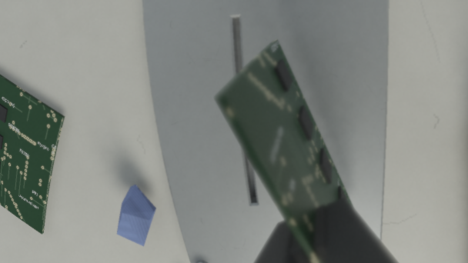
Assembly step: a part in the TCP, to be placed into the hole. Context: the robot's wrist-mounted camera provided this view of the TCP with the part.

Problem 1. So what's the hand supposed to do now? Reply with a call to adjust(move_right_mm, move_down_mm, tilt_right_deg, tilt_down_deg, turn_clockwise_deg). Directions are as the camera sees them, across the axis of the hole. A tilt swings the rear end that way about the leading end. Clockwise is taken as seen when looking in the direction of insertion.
adjust(-24.5, -5.9, 4, -8, 20)
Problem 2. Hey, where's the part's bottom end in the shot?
(318, 134)
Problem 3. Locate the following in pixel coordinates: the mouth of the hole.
(242, 116)
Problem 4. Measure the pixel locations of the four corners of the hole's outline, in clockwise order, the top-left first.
(231, 19), (239, 18), (256, 202), (250, 202)
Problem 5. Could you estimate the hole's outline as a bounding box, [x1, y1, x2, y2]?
[231, 18, 256, 202]
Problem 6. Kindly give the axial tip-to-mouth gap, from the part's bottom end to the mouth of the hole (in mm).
7.0 mm
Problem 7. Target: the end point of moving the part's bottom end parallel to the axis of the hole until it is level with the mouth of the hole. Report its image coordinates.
(317, 128)
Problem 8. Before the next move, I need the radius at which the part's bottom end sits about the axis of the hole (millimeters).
25.2 mm
